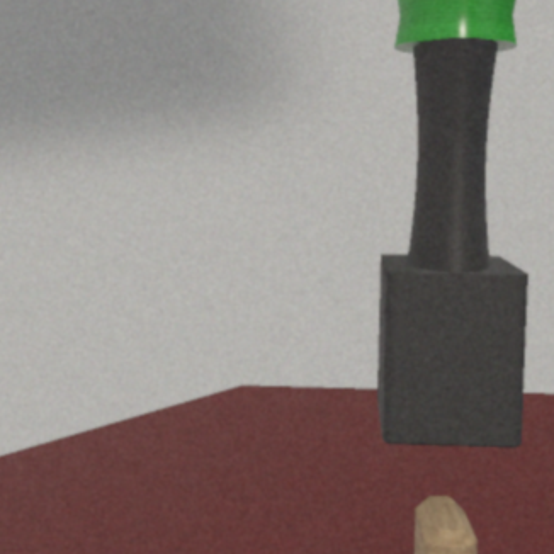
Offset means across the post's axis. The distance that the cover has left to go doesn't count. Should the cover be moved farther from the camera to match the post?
No

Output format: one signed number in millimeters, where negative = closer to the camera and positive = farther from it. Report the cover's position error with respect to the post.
14
